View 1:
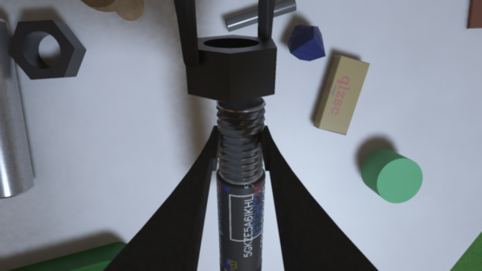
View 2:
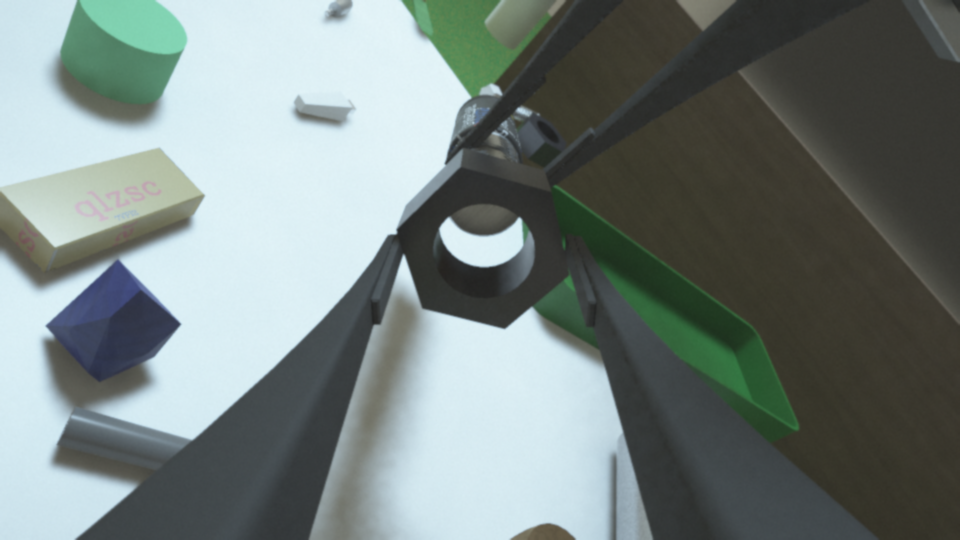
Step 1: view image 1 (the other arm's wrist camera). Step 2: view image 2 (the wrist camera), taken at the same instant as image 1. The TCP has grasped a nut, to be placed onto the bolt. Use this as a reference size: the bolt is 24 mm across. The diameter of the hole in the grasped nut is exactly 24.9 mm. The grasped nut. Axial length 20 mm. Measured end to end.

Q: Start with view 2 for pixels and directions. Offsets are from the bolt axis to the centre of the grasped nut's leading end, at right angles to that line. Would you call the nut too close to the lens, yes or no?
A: No
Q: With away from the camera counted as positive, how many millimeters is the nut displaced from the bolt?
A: 6 mm
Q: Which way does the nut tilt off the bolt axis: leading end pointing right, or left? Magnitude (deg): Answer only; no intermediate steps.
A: 0°
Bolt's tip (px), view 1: [240, 100]
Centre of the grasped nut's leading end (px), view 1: [231, 86]
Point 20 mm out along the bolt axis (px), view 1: [240, 57]
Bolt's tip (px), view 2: [483, 199]
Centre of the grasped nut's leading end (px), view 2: [484, 225]
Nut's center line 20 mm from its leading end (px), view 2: [484, 252]
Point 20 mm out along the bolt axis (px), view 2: [483, 222]
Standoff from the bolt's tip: 5 mm
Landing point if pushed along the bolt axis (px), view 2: [484, 218]
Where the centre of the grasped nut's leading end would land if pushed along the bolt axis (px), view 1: [232, 97]
